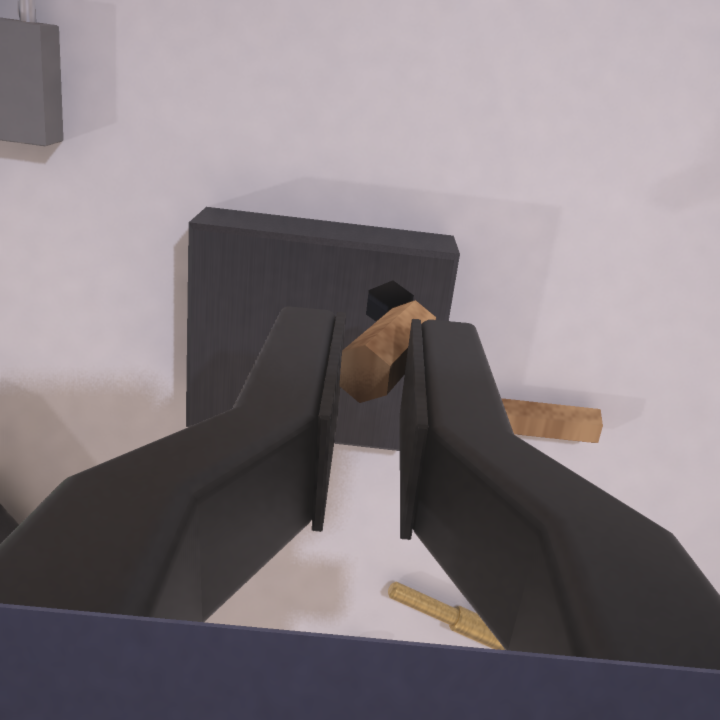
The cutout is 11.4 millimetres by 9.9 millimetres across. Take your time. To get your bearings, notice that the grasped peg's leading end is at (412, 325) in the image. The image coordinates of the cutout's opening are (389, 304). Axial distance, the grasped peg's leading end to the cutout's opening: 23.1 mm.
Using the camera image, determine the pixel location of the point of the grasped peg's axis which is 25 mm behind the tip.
(365, 371)
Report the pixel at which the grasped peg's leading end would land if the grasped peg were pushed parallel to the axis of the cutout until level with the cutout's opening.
(409, 286)
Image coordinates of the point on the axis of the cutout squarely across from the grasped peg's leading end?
(390, 345)
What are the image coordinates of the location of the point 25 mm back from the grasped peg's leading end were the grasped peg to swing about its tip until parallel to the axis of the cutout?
(417, 384)
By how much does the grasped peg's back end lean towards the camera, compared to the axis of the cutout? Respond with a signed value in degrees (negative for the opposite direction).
4.5
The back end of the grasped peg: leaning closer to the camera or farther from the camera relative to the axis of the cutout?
closer
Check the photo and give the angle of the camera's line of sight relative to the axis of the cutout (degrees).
19.5°
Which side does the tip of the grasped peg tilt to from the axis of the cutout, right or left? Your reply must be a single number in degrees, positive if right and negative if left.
18.6
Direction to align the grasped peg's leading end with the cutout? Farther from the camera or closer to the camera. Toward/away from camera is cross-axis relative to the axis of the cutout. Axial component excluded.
farther
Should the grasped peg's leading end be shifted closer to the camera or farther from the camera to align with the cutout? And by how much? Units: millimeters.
farther, 3.9 mm
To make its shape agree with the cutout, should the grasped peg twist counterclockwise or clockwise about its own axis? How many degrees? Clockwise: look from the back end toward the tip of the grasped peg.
clockwise, 1.5°
